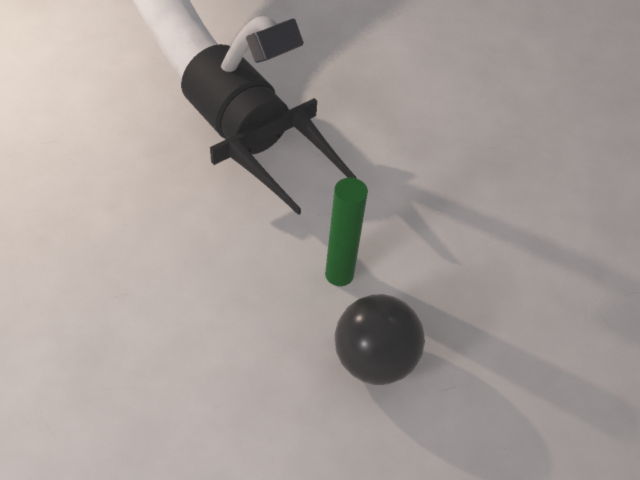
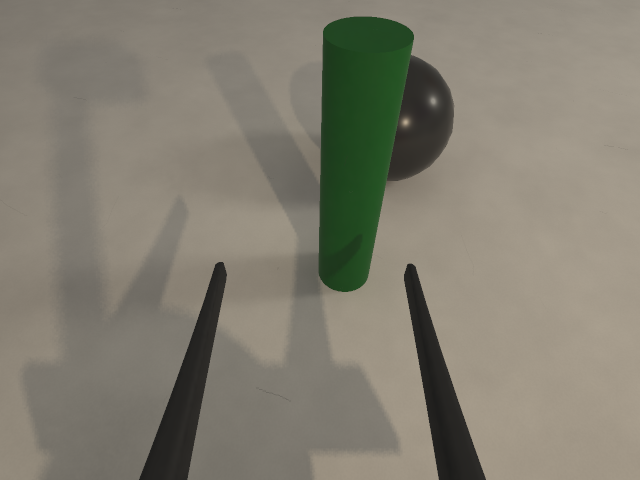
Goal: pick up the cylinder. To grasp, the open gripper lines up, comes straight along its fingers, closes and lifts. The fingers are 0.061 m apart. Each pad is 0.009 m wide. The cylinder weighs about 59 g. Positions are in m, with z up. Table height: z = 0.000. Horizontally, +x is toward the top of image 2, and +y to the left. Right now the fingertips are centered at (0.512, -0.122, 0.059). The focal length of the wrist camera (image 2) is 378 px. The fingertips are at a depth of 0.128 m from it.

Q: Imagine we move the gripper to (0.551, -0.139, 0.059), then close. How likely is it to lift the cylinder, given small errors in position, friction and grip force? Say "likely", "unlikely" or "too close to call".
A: too close to call

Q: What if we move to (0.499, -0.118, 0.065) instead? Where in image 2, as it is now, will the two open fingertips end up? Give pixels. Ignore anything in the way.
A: (200, 291) and (400, 293)

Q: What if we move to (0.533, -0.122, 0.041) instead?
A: (241, 253) and (389, 255)

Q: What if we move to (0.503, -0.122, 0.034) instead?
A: (233, 328) and (396, 329)

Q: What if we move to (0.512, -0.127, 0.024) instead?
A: (251, 320) and (399, 321)
